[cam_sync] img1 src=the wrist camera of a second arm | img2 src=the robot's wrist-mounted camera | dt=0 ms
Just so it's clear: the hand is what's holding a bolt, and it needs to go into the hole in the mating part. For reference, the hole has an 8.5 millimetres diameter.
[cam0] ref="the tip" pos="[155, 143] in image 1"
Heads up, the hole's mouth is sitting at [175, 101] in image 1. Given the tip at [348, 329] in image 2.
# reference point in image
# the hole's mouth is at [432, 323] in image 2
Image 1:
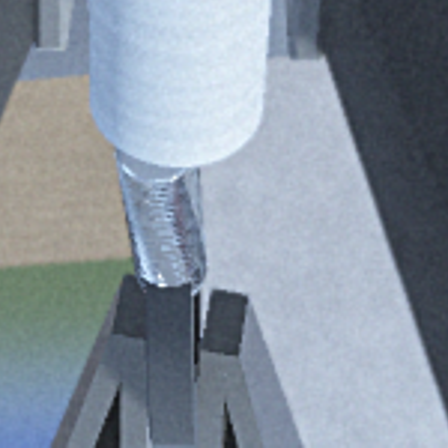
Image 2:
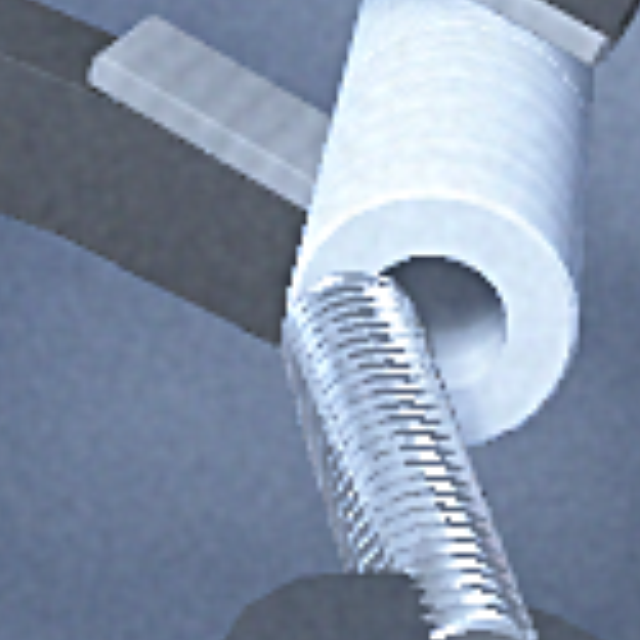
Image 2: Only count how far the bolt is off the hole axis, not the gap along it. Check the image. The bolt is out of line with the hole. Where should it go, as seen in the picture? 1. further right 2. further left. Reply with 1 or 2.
1
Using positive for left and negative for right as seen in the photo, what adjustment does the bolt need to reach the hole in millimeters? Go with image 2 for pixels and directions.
-4.6 mm
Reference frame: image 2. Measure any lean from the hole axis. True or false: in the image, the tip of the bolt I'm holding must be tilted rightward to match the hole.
True
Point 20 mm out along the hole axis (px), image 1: [171, 235]
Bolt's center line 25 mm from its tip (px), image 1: [168, 245]
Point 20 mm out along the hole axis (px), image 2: [401, 523]
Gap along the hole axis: 1.2 mm
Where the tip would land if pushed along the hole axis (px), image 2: [350, 318]
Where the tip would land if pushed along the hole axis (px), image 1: [155, 134]
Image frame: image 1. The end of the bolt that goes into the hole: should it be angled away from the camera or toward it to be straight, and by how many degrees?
Away from the camera, 16°
